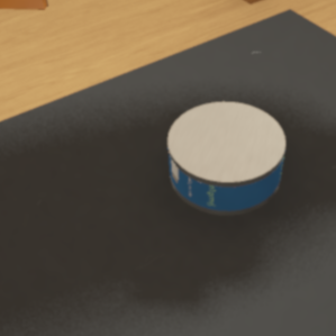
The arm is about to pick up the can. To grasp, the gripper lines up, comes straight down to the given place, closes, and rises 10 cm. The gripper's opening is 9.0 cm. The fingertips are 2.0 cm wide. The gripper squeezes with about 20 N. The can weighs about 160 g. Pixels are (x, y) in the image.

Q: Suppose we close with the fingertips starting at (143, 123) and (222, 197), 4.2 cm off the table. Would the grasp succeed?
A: No
